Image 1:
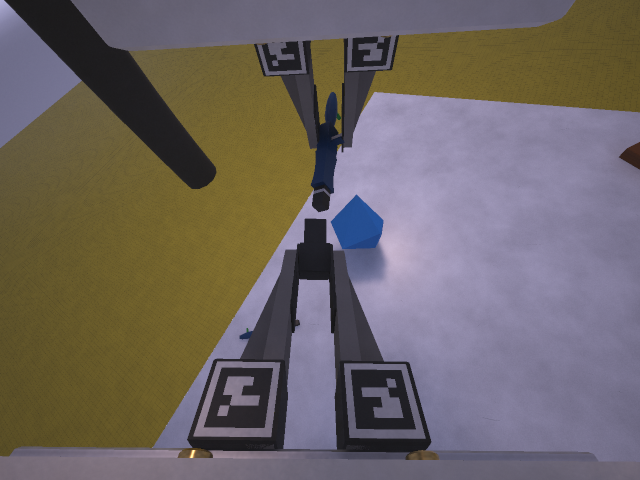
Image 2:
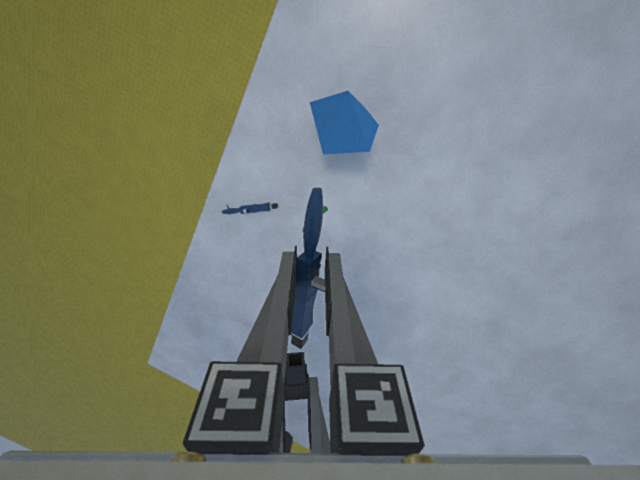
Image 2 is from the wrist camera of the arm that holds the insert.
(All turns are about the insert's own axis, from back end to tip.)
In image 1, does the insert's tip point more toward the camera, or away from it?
toward
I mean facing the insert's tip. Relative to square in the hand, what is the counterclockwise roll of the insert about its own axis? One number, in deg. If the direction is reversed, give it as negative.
29
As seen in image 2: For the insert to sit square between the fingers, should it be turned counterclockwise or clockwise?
counterclockwise
